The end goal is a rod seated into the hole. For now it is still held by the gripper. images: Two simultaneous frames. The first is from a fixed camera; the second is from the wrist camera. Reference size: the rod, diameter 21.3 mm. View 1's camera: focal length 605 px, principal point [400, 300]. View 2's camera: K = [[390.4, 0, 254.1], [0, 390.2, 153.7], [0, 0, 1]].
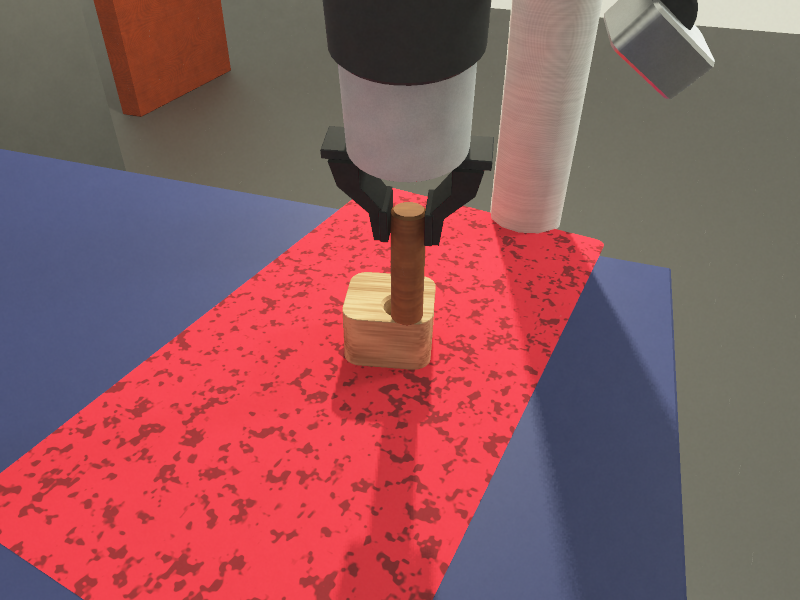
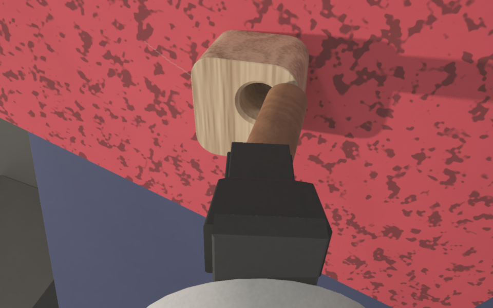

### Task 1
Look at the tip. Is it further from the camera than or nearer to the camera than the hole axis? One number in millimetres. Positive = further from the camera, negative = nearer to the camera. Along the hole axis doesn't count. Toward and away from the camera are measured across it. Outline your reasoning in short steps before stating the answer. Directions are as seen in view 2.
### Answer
View 2: tip at [287, 100], hole at [259, 104]
View 1: tip at [406, 316], hole at [400, 304]
Let g be the gap along the axis, d the offset away from view 2's camera, and s the offset to the right in view 2
s ≈ 12.6 mm
In view 2 it looks -7.9 mm out along the axis: 0.54 g + 0.84 d - 0.05 s = -7.9
In view 1 it looks -7.8 mm out along the axis: 0.8 g + 0.23 d - 0.56 s = -7.8
Solving: g = 1.9 mm, d = -9.9 mm
So: -9.9
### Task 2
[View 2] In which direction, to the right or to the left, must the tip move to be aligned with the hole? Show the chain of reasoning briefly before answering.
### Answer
Tip at [287, 100], hole at [259, 104]
Gap along the axis ≈ 1.8 mm
Pushed straight in, it lands at [287, 98]
Its miss has a component of 24.1 px to the right
Scale that way ≈ 1.92 px/mm
Offset = 24.1 / 1.92 = 12.6 mm
So: left
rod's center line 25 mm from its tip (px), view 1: [407, 286]
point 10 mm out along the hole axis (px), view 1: [400, 293]
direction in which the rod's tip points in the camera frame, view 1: [-0.01, 0.80, 0.61]
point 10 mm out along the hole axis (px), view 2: [254, 113]
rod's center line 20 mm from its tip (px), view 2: [280, 121]
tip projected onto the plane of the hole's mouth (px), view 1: [406, 318]
